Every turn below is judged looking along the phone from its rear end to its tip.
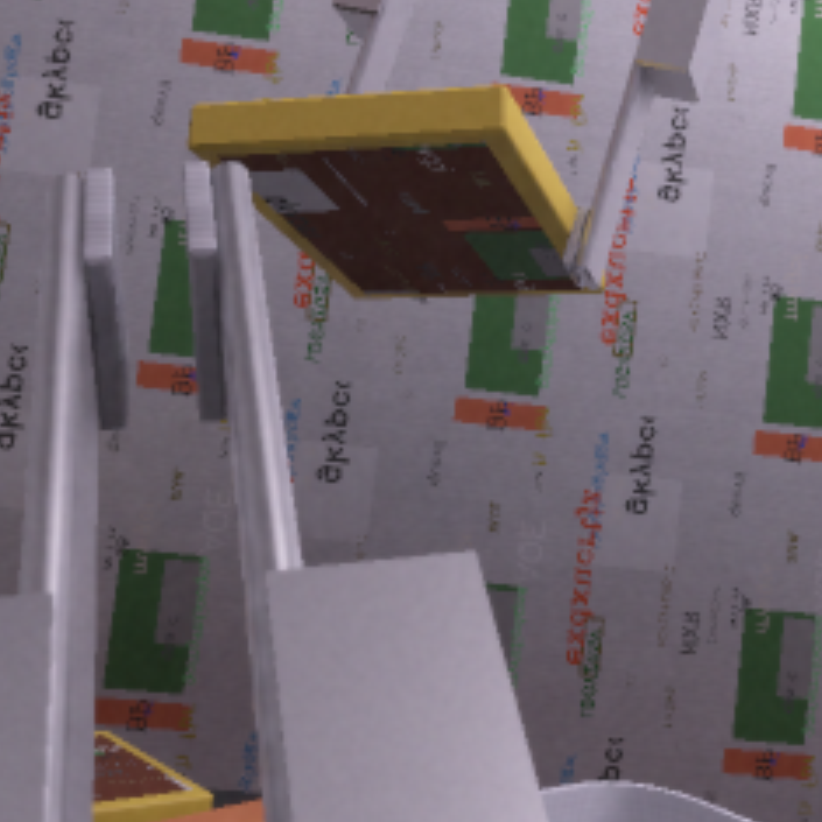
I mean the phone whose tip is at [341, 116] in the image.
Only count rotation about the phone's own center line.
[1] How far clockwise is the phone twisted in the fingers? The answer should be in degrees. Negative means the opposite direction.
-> 15.4
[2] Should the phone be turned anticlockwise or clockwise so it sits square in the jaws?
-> anticlockwise
